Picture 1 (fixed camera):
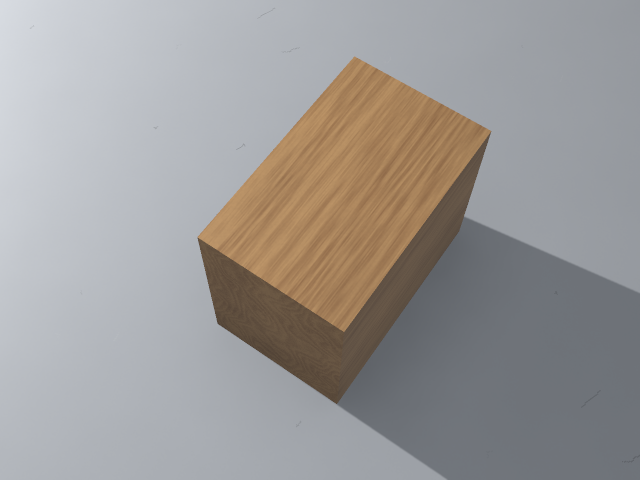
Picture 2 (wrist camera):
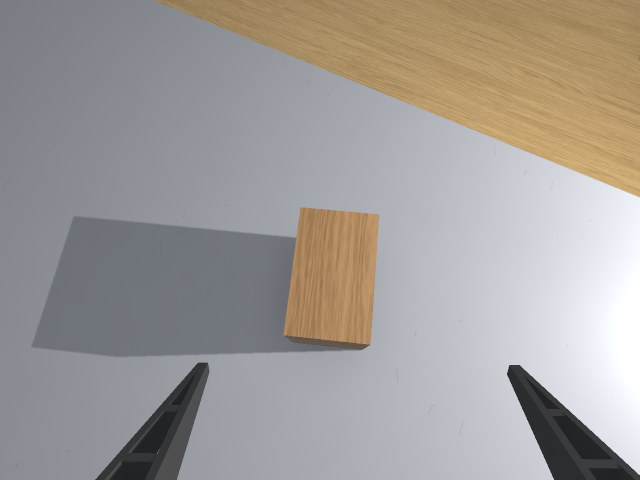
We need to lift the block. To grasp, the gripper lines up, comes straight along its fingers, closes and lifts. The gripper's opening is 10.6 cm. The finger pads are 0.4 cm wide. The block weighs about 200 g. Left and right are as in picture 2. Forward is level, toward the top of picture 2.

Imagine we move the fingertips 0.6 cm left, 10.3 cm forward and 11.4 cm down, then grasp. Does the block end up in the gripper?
Yes
